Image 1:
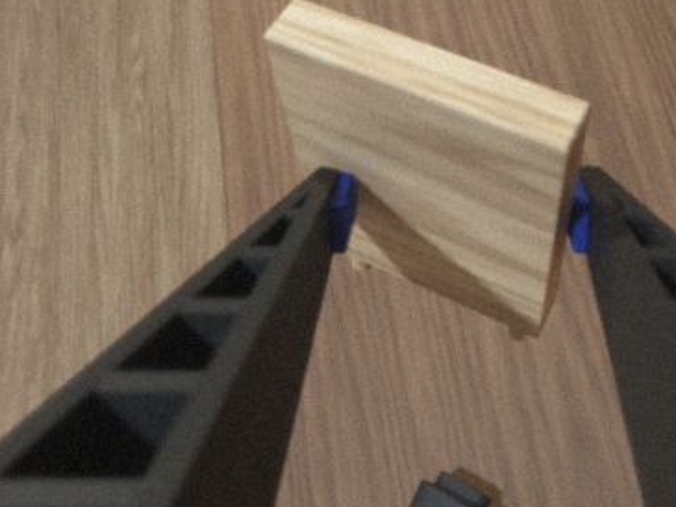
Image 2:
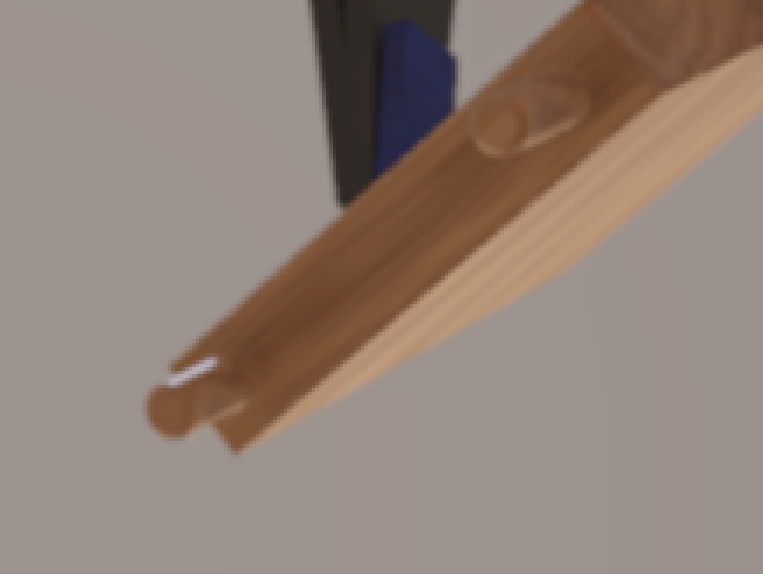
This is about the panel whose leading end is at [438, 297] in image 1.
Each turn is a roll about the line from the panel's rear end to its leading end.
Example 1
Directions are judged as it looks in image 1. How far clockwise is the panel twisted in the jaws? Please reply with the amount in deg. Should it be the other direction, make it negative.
+25.9
